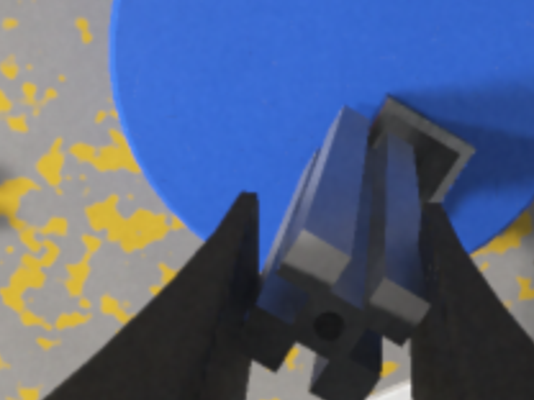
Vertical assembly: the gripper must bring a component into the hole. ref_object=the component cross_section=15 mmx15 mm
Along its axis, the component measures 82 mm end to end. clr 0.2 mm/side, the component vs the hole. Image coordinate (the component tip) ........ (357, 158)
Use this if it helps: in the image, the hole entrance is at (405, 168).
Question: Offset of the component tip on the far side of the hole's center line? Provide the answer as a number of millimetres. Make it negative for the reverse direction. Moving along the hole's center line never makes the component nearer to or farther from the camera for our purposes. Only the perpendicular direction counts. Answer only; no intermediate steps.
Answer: -5.4
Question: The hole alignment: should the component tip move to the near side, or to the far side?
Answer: Far side
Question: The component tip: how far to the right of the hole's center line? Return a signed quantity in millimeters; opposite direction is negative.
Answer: -8.1
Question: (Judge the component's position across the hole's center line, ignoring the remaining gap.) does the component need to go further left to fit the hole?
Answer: no
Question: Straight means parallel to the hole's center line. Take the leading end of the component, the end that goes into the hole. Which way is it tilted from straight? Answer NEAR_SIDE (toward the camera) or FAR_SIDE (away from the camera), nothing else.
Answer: FAR_SIDE
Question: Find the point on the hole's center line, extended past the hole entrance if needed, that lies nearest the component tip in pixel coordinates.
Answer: (406, 171)
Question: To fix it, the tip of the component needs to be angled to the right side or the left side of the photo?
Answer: It needs to be angled to the left side.
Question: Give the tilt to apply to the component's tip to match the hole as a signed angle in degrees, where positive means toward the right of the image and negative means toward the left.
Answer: -4°
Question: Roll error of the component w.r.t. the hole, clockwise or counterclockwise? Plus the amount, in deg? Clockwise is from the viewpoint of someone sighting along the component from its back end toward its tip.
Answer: 0°
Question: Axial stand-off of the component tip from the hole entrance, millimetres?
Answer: 2.4 mm
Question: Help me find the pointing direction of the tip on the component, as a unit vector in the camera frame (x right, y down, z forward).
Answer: [0.04, -0.30, 0.95]
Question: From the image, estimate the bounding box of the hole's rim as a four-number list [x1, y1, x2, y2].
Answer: [350, 113, 460, 219]
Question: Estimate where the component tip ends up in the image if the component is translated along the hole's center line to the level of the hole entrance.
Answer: (357, 155)
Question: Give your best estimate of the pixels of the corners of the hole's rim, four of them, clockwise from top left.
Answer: (392, 113), (460, 154), (417, 219), (350, 182)
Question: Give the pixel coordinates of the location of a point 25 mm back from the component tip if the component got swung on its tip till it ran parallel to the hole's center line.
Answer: (368, 201)
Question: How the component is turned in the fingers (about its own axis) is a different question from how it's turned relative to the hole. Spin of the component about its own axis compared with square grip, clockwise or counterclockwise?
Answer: Clockwise
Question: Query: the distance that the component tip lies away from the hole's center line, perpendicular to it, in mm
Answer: 9.7 mm
